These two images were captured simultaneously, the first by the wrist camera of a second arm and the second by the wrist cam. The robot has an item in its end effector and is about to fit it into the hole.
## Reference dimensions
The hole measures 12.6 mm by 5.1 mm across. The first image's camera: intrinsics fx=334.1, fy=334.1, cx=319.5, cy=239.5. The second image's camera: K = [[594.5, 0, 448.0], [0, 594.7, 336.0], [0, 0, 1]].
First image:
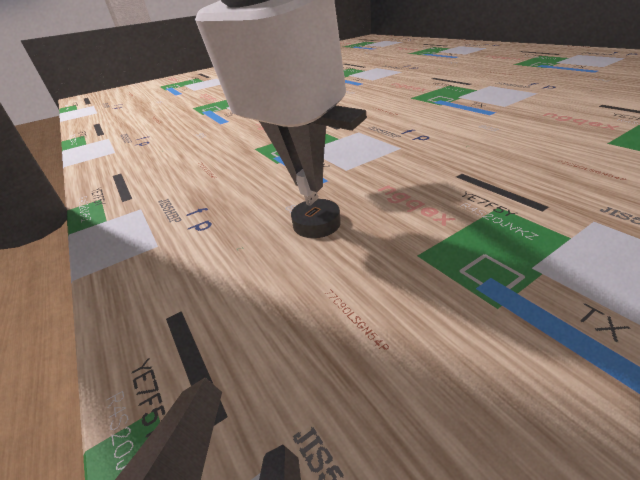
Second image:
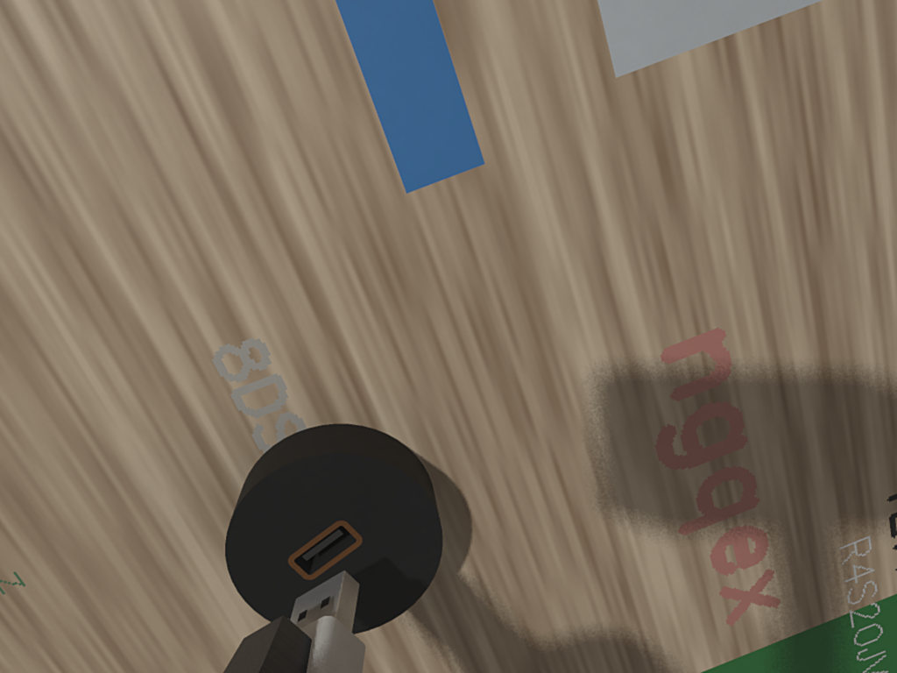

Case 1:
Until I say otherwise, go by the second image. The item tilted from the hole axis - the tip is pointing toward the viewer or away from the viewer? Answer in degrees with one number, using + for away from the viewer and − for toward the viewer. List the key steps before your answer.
Tip at (327, 591)
10 mm back along its center line: (317, 637)
If it were straight, that would be at (324, 632)
The difference has a component of 6.0 px away from the viewer
At about 4.78 px/mm, that's 6.0 / 4.78 = 1.3 mm
Its back end leans asin(1.3 / 10) = 7° that way, so its tip points toward the viewer
Final answer: -7
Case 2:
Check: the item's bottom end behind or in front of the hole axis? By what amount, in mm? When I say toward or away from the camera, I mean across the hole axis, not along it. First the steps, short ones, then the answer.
The second image: tip at (327, 591), hole at (325, 550)
The first image: tip at (312, 201), hole at (312, 211)
Let g be the gap along the axis, d the offset away from the second image's camera, and s the offset to the right in the second image
s ≈ 1.1 mm
In the second image it looks 7.1 mm out along the axis: 0.6 g + 0.8 d - 0.01 s = 7.1
In the first image it looks 9.0 mm out along the axis: 0.84 g - 0.53 d + 0.02 s = 9.0
Solving: g = 11.1 mm, d = 0.6 mm
Final answer: 0.6 mm behind
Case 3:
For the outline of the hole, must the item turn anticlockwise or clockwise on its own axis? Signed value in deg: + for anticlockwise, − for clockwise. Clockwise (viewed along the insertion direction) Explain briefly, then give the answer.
Across its tip, its midline runs from (319, 583) to (335, 598)
Matched to the hole, that would run from (319, 583) to (335, 598)
So it's rolled about 0°
Final answer: 0
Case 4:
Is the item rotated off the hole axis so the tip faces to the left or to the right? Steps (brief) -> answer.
Tip at (327, 591)
10 mm back along its center line: (317, 637)
If it were straight, that would be at (324, 632)
The difference has a component of 6.4 px to the left
At about 5.96 px/mm, that's 6.4 / 5.96 = 1.1 mm
Its back end leans asin(1.1 / 10) = 6° that way, so its tip points to the right
Final answer: Right
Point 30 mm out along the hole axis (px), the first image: (308, 181)
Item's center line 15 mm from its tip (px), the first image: (308, 187)
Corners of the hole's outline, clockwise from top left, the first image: (305, 214), (315, 207), (319, 209), (310, 216)
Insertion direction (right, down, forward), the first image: [0.10, 0.79, 0.61]
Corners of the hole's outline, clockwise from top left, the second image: (292, 560), (341, 524), (357, 540), (309, 576)
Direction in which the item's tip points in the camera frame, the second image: [-0.01, -0.40, 0.92]
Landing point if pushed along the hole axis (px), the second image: (330, 553)
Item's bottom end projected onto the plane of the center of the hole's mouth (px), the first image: (314, 212)
